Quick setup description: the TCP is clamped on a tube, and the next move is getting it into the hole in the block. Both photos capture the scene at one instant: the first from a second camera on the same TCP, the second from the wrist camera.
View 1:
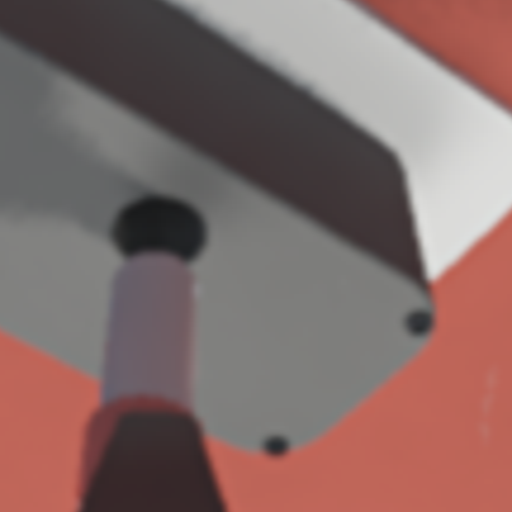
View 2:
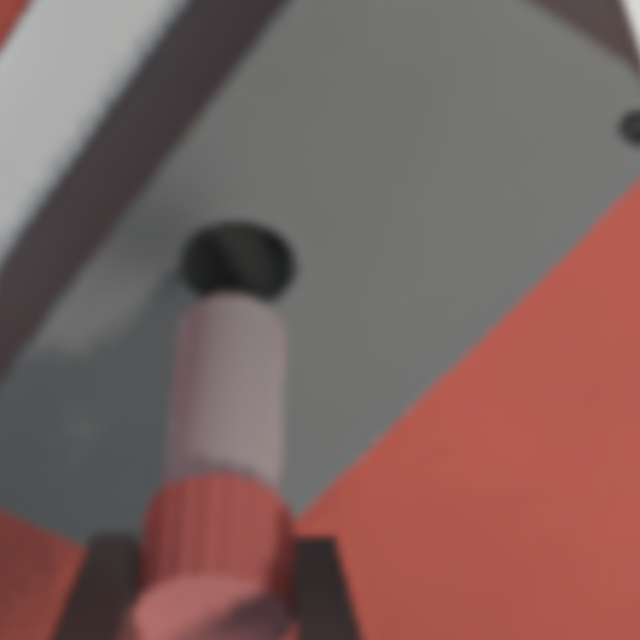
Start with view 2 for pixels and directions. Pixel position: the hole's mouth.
[237, 267]
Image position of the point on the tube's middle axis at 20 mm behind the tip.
[223, 458]
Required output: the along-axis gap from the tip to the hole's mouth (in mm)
10.7 mm
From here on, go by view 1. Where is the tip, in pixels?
[155, 282]
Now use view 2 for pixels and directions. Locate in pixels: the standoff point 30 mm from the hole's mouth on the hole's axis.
[223, 450]
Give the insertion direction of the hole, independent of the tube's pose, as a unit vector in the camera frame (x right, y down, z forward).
[0.02, -0.56, 0.83]
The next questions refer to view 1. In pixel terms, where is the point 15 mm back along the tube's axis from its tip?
[150, 357]
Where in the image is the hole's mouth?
[159, 234]
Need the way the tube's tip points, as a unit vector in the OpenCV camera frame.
[0.01, -0.55, 0.83]
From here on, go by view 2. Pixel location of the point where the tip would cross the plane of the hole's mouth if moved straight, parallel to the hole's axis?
[236, 268]
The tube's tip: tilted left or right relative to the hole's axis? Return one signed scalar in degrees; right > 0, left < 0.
0
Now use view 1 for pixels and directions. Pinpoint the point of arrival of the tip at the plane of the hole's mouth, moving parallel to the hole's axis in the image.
[158, 234]
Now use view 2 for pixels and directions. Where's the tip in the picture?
[232, 329]
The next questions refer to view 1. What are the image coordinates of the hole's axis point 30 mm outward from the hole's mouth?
[151, 381]
